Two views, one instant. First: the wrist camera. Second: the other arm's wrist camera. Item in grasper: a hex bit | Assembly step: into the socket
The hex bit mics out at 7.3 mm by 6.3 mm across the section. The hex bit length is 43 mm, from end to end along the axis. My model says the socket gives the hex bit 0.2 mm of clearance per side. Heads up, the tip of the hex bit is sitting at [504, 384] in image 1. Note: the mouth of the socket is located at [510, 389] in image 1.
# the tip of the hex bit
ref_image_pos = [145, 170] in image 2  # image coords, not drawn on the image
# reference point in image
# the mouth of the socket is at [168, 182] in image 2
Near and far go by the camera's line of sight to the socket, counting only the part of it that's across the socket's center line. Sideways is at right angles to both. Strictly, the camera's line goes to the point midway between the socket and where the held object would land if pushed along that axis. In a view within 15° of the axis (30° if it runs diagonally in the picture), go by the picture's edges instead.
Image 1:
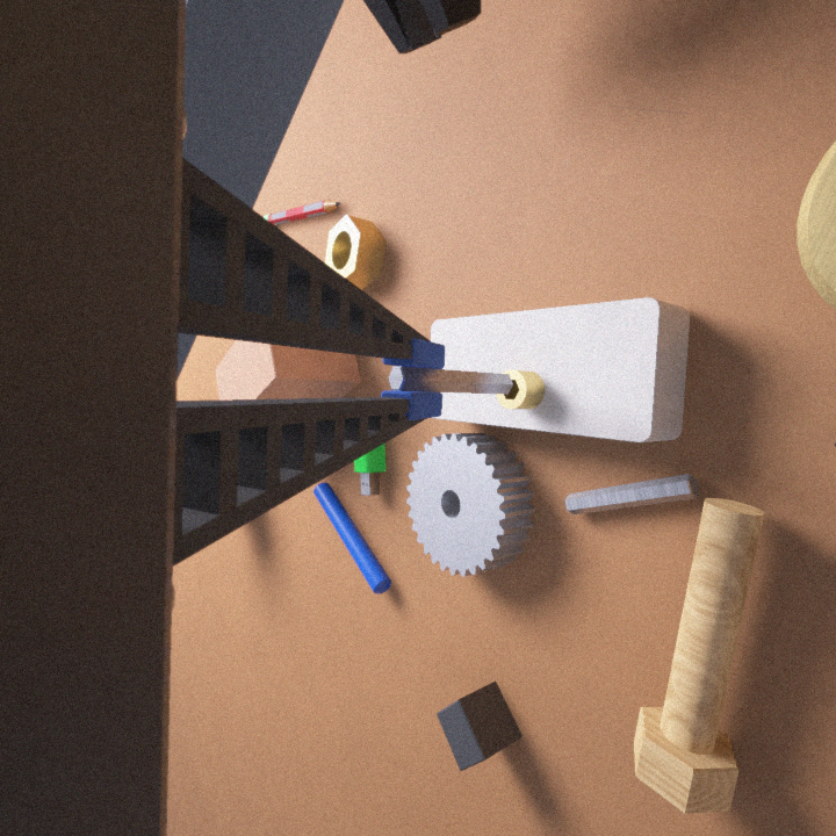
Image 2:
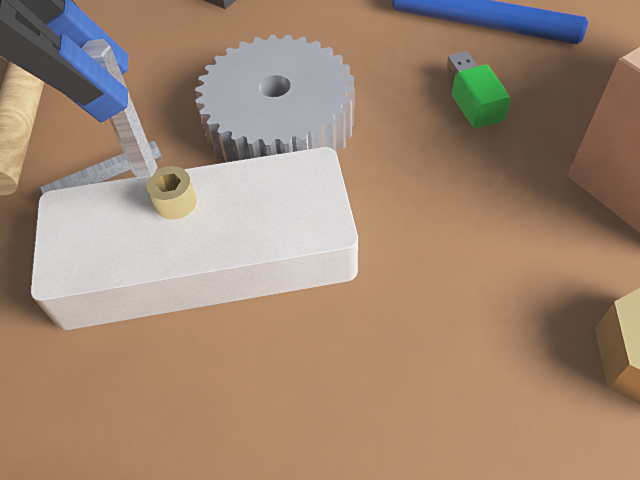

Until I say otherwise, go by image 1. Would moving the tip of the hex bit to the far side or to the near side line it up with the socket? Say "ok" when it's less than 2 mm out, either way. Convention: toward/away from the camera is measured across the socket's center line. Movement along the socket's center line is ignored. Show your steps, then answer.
Image 1: tip at [504, 384], socket at [510, 389]
Image 2: tip at [145, 170], socket at [168, 182]
Let g be the gap along the axis, d the offset away from image 1's camera, and s the offset downward in image 1
s ≈ -1.6 mm
In image 1 it looks 1.8 mm out along the axis: 0.64 g + 0.77 d + 0.01 s = 1.8
In image 2 it looks 5.2 mm out along the axis: 0.67 g - 0.17 d + 0.72 s = 5.2
Solving: g = 8.3 mm, d = -4.6 mm
Final answer: far side
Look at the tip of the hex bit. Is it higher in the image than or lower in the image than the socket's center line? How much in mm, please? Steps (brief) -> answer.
Tip at [504, 384], socket at [510, 389]
Gap along the axis ≈ 8.3 mm
Pushed straight in, it lands at [521, 385]
Its miss has a component of 5.0 px toward the top of the picture
Scale that way ≈ 3.08 px/mm
Offset = 5.0 / 3.08 = 1.6 mm
Final answer: higher, 1.6 mm
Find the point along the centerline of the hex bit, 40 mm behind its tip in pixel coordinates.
[404, 378]
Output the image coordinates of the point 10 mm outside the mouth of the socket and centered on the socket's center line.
[489, 388]
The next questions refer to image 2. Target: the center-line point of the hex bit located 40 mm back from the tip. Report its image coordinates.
[98, 57]
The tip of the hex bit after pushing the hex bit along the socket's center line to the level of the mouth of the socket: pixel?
[152, 189]
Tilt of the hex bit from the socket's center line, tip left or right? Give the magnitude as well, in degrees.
0 degrees
